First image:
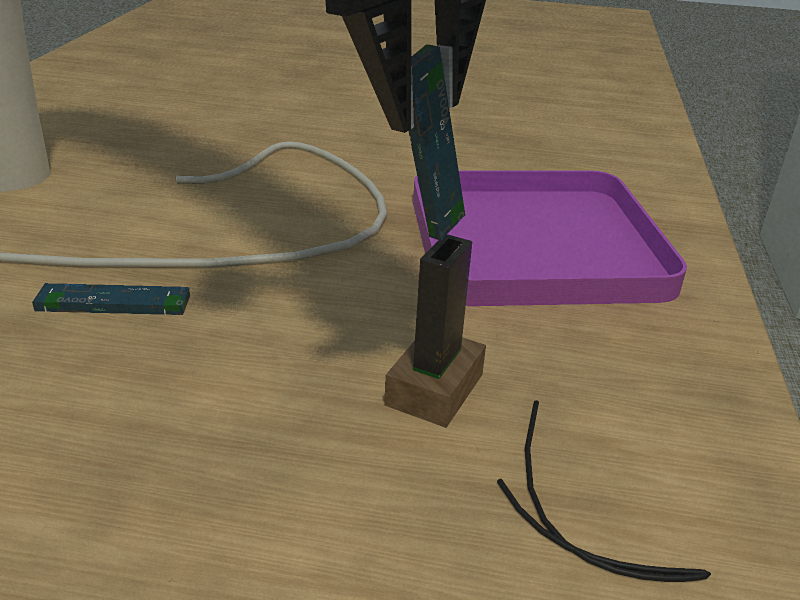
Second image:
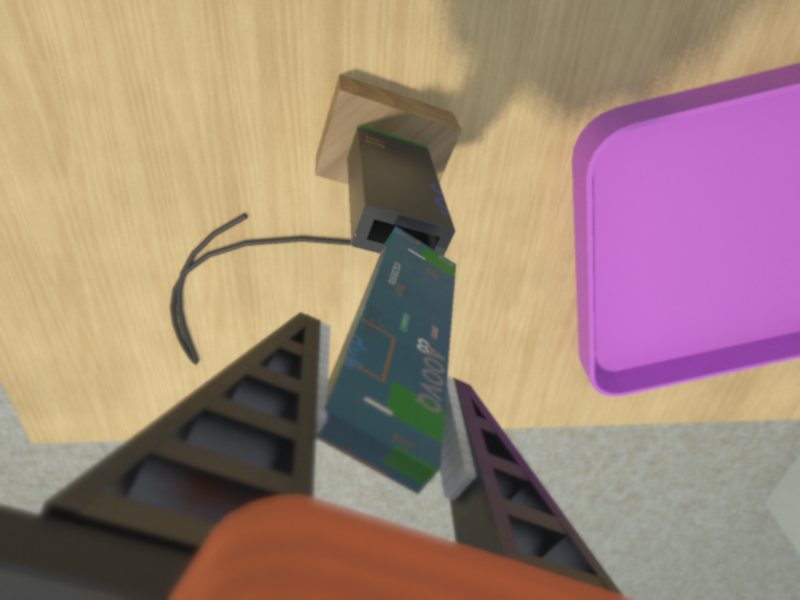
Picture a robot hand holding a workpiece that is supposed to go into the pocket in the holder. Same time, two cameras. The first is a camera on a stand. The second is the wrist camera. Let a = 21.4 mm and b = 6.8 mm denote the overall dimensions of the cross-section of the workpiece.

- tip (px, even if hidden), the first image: (447, 226)
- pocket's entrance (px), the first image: (446, 249)
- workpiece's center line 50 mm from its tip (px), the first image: (432, 139)
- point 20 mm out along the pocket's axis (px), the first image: (450, 213)
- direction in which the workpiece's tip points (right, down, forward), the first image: [0.18, 0.71, 0.68]
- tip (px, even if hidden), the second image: (420, 253)
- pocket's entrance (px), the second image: (403, 238)
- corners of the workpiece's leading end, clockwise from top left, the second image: (396, 228), (454, 263), (443, 278), (386, 243)
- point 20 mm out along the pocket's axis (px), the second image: (410, 274)
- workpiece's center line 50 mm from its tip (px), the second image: (401, 334)
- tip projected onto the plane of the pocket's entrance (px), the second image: (416, 235)
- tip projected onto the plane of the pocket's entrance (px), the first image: (446, 245)
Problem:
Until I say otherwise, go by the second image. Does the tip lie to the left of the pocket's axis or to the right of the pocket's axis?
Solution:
right
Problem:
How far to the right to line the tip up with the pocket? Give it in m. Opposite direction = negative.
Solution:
-0.0040
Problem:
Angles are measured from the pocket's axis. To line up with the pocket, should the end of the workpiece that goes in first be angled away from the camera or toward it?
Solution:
toward
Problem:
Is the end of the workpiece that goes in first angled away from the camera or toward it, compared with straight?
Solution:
away
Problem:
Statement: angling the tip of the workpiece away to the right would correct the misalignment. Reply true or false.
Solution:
false
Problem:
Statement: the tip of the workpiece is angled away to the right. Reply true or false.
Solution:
true
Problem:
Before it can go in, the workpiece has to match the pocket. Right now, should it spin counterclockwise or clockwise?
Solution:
counterclockwise
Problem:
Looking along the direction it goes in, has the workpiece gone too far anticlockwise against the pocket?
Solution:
No
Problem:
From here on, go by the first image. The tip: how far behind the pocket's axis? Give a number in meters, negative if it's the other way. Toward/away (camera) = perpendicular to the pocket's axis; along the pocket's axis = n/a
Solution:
+0.0040
